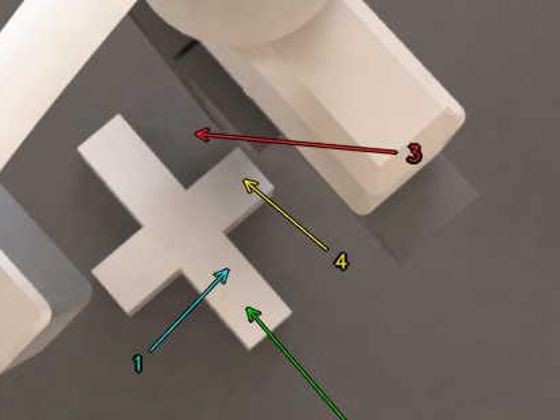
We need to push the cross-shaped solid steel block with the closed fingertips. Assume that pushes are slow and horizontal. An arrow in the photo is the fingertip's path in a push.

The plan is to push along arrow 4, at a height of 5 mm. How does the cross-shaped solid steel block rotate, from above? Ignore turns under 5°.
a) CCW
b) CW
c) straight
a
